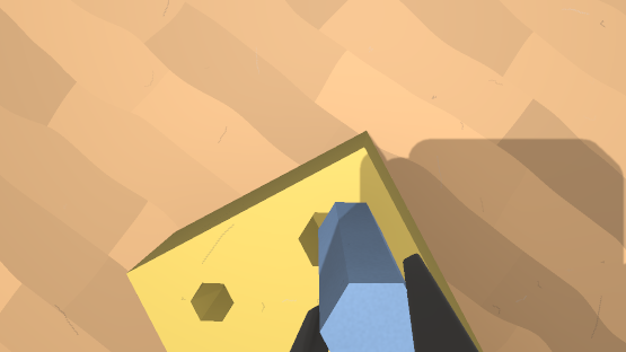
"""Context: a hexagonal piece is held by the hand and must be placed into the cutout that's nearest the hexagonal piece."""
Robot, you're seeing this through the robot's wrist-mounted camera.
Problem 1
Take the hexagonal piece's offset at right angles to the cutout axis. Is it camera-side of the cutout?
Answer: Yes.

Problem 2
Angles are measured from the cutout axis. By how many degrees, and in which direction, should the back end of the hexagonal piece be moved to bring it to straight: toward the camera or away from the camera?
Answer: 4°, away from the camera

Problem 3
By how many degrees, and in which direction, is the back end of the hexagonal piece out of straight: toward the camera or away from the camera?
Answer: 4°, toward the camera

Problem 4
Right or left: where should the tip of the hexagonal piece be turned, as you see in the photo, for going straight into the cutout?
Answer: right

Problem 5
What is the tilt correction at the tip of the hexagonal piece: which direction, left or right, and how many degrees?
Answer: Right, 5°

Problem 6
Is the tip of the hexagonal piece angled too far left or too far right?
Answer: Too far left

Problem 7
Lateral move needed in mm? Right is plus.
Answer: -5.6 mm

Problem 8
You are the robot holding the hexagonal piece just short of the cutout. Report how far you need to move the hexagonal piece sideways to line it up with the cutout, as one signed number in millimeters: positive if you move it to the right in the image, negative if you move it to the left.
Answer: -5.6 mm
